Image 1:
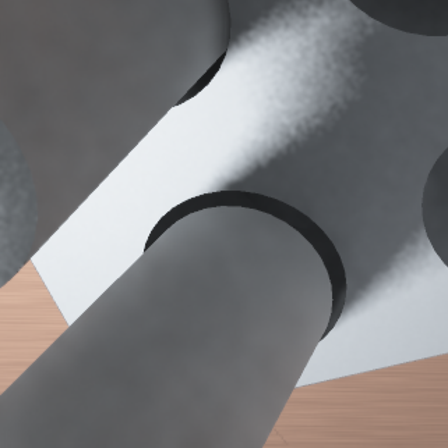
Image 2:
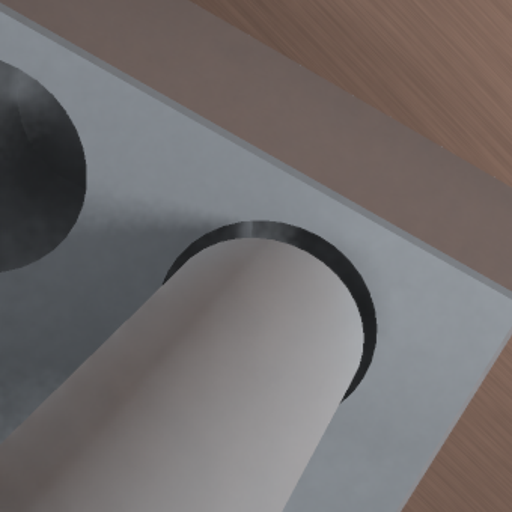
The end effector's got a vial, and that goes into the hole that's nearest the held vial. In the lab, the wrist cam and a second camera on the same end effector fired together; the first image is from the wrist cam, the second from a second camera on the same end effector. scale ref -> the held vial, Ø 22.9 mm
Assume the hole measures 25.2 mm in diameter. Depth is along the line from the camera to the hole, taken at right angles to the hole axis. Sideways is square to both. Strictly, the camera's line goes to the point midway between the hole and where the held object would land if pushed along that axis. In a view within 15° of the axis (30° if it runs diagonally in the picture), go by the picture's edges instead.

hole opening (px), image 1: (244, 279)
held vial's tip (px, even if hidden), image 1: (242, 287)
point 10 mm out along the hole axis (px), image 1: (218, 327)
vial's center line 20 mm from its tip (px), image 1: (175, 378)
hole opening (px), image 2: (267, 325)
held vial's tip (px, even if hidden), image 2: (266, 326)
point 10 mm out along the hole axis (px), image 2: (238, 360)
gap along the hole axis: 1.2 mm
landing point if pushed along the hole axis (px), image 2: (269, 322)
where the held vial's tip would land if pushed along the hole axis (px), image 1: (245, 282)
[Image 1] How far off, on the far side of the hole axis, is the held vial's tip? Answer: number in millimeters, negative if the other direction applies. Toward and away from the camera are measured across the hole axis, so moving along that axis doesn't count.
0.3
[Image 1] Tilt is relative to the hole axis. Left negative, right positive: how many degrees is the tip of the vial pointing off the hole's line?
5°
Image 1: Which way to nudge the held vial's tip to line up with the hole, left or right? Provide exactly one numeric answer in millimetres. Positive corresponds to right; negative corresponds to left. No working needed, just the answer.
-0.2
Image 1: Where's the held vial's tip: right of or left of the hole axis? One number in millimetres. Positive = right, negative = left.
0.2
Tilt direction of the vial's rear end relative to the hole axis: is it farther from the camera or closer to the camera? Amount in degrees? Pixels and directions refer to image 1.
4 degrees closer
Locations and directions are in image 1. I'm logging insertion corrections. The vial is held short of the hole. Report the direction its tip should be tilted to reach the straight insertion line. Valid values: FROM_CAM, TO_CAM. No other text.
TO_CAM
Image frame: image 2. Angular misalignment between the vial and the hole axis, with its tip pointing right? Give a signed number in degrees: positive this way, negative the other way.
3
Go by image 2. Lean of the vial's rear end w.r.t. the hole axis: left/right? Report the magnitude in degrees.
3 degrees left
